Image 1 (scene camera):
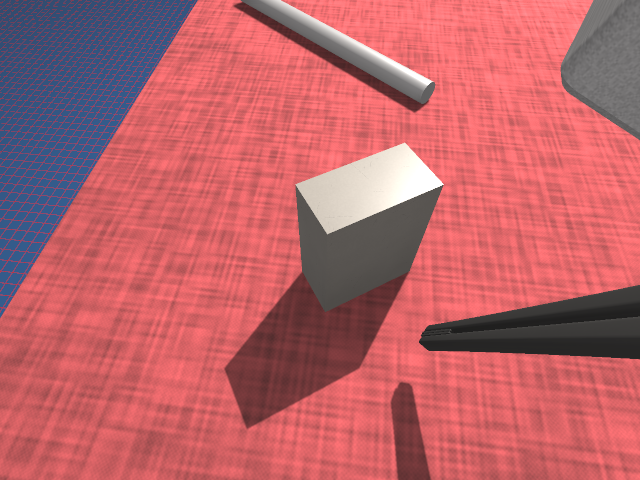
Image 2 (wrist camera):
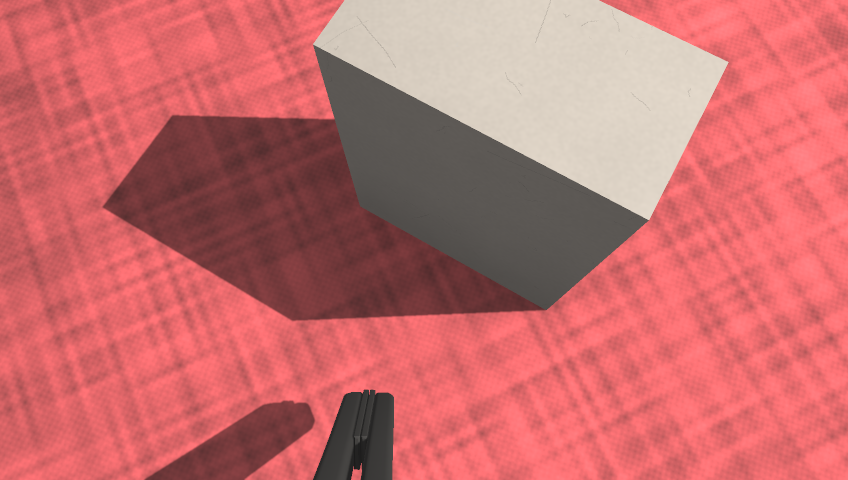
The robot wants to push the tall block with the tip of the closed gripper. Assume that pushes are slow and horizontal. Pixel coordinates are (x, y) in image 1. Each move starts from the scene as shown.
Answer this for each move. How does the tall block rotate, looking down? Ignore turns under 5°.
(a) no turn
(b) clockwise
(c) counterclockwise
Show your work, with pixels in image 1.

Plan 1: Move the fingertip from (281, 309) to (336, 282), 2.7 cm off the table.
Center of mass: (361, 234)
Looking along the push, its line passes 1.2 cm right of the center of mass.
Pushing on the right turns it counterclockwise.
Answer: c

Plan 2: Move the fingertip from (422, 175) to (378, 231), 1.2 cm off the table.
Center of mass: (361, 234)
The line of the push goes through the center of mass.
That leaves almost no lever to turn it.
Answer: a
